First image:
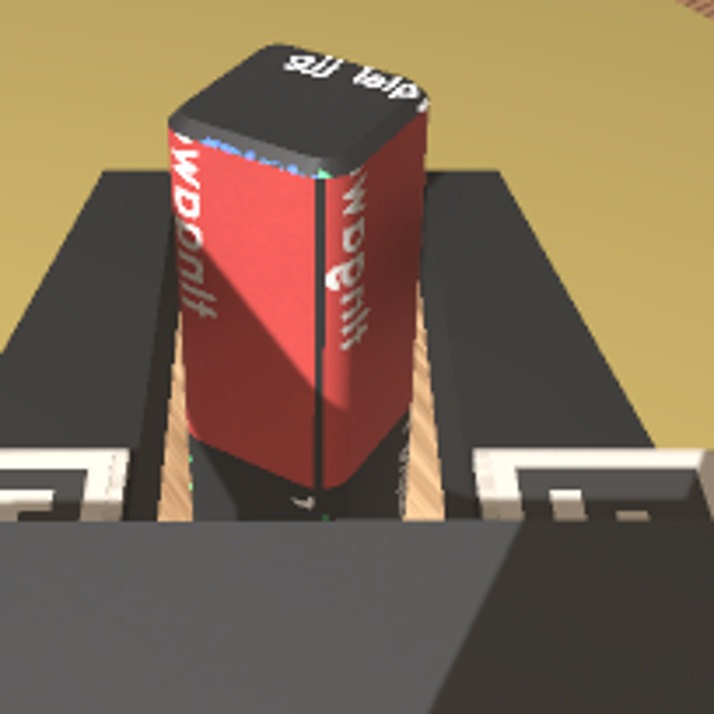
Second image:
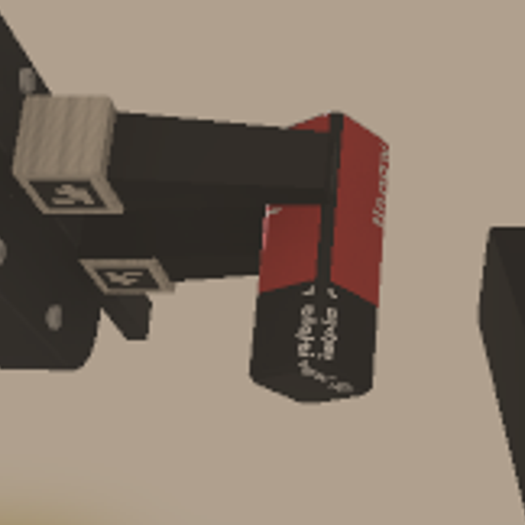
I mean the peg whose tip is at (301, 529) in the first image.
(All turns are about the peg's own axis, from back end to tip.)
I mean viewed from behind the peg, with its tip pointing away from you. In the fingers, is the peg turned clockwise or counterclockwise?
clockwise

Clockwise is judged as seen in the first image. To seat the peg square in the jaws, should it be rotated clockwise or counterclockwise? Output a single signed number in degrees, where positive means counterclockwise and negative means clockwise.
31.9
